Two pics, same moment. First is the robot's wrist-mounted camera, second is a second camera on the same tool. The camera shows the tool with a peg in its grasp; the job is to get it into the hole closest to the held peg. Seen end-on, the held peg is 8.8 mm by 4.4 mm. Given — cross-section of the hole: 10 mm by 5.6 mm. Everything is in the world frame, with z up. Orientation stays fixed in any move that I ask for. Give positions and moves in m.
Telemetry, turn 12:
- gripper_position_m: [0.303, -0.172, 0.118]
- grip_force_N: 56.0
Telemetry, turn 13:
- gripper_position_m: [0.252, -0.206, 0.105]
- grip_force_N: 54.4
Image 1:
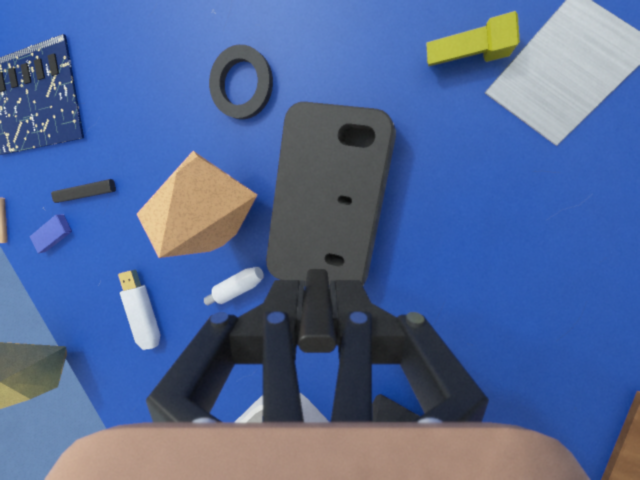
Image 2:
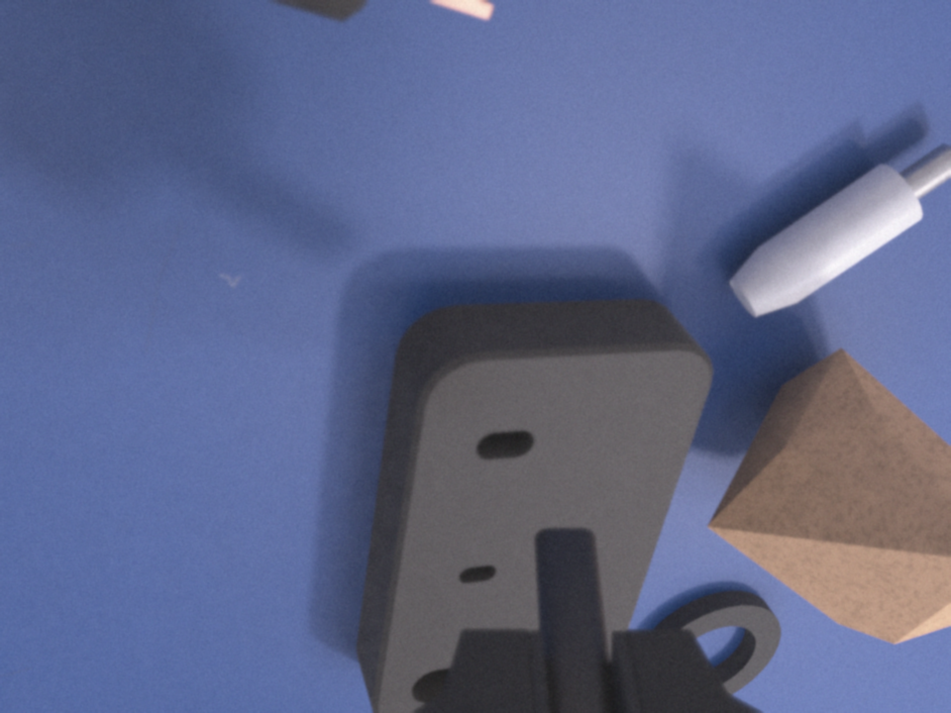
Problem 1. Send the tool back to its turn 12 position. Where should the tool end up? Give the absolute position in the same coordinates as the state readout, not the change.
[0.303, -0.172, 0.118]
